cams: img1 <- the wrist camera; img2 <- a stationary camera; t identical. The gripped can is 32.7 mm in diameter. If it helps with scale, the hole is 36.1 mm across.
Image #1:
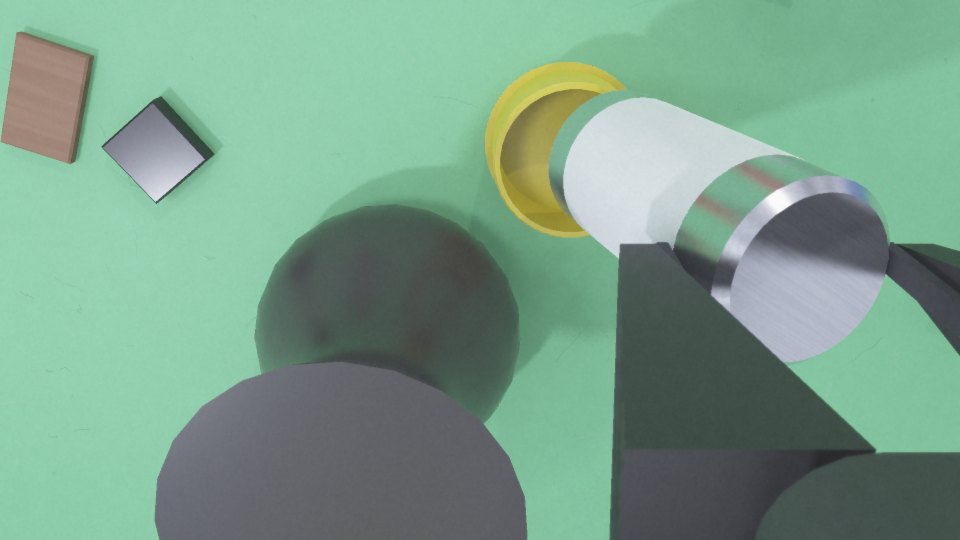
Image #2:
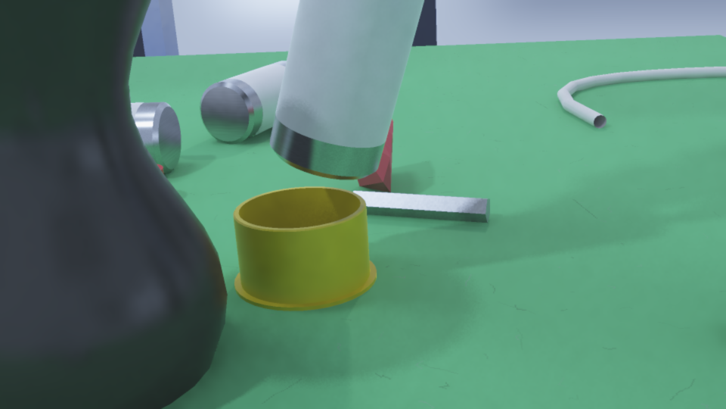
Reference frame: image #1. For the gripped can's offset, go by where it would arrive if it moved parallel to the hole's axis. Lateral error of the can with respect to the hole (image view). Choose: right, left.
Right
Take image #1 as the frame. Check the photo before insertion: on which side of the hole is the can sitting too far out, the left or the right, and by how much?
The right, 7 mm
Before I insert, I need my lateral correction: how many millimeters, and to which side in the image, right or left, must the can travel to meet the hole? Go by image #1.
7 mm, left
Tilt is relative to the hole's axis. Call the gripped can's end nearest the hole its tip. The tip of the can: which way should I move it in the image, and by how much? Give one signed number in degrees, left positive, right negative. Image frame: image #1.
-17.4°
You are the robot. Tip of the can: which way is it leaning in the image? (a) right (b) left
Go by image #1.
b
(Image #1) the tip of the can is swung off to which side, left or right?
left
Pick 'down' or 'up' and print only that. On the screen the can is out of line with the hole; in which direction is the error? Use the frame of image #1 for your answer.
up
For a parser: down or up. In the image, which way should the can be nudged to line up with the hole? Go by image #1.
down
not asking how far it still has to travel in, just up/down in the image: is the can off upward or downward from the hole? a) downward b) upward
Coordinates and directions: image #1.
b
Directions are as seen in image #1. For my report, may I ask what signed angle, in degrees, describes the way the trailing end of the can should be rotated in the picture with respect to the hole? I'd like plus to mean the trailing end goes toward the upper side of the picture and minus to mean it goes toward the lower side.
+2.6°
